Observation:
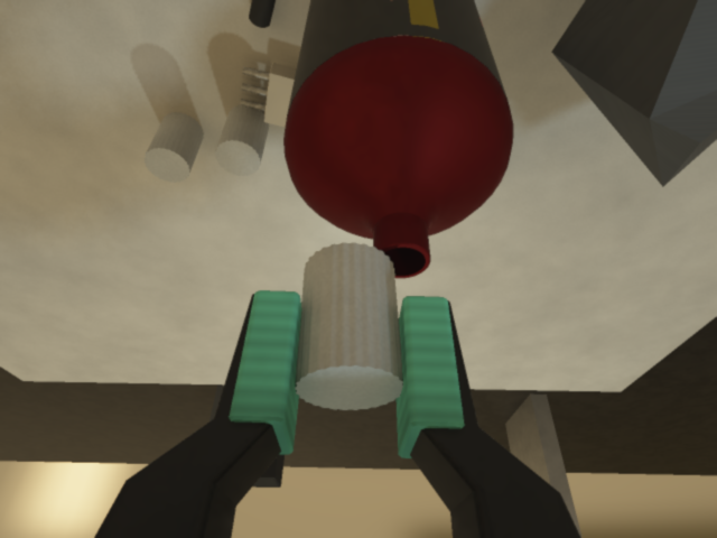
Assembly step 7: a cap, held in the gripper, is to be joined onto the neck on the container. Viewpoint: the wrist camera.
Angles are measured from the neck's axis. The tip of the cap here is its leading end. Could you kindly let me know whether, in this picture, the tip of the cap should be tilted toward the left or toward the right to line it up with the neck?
The tip should be tilted toward the right.

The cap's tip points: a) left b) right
a

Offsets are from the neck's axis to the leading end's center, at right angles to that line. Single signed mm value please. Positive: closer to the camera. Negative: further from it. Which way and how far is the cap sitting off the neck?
-1

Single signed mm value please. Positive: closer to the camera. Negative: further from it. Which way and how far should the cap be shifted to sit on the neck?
1

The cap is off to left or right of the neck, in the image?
Left
